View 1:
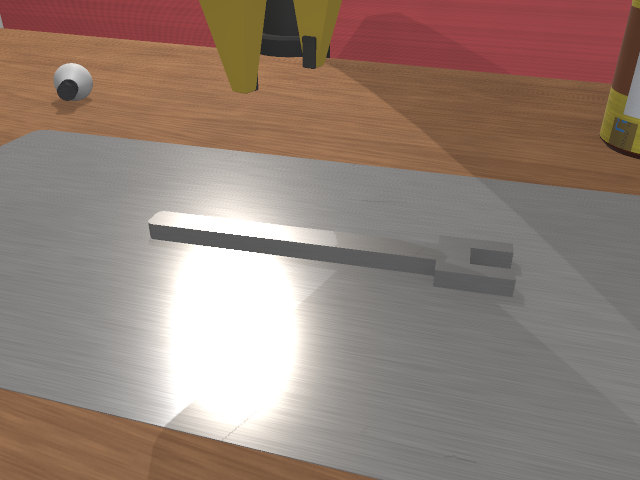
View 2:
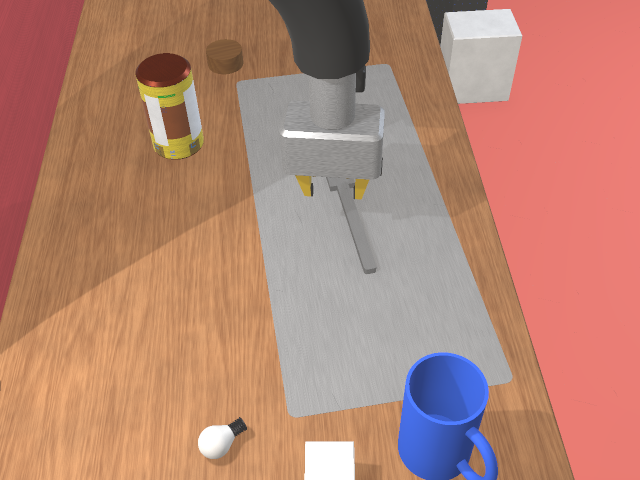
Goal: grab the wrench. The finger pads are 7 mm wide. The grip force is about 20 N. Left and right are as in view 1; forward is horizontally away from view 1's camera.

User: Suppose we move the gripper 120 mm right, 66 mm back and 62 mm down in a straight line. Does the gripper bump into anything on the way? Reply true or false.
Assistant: false
